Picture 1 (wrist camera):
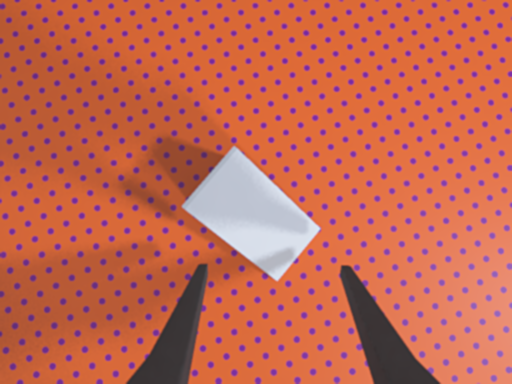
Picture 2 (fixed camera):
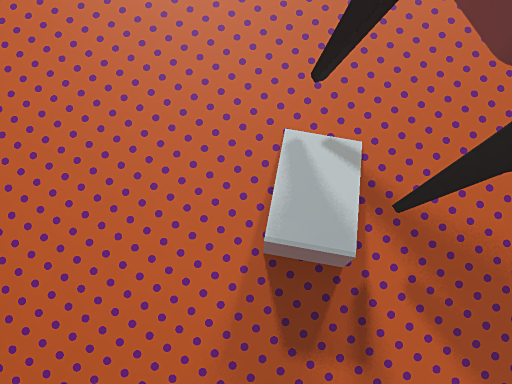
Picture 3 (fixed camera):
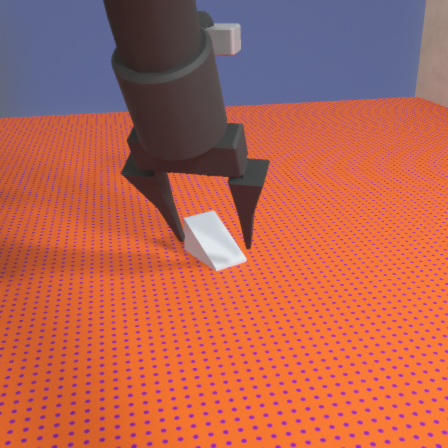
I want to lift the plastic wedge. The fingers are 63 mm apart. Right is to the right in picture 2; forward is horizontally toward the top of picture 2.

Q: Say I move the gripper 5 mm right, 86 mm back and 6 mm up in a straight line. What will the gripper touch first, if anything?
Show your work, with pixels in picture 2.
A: Path of the gripper's tip: (356, 141) to (380, 346)
Height above the table: 25 mm to 31 mm
After 65 mm, a finger hits the plastic wedge at (338, 222).
Answer: The plastic wedge
